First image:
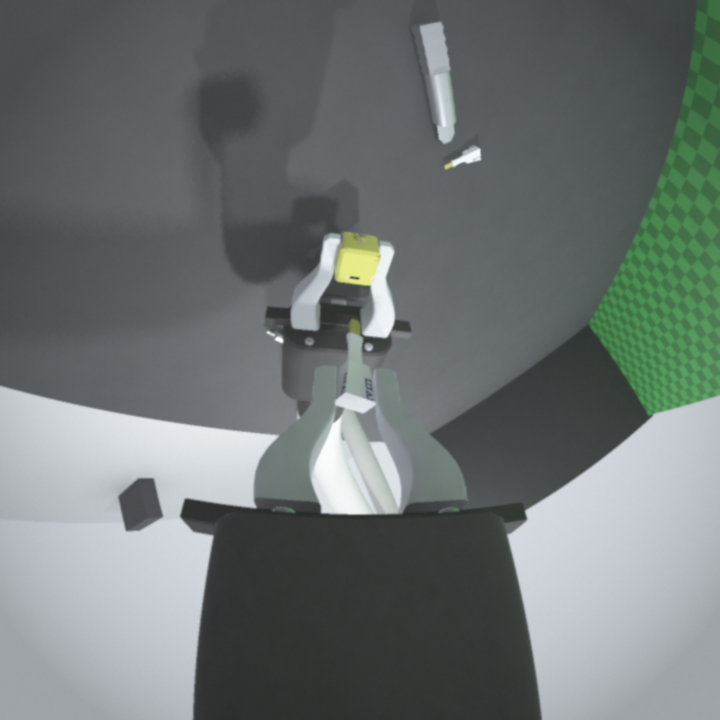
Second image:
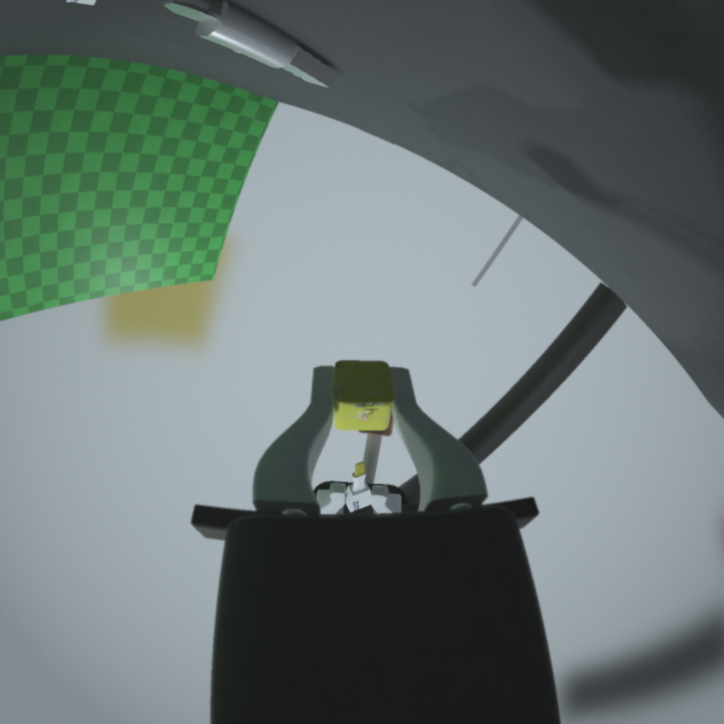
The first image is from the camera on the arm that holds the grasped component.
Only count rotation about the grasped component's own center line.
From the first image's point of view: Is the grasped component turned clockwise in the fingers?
yes
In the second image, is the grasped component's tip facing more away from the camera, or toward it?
toward
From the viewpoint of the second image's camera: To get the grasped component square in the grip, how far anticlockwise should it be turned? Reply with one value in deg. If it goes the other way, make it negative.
-27.2
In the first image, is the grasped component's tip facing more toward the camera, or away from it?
away
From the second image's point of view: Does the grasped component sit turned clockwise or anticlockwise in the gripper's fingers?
anticlockwise
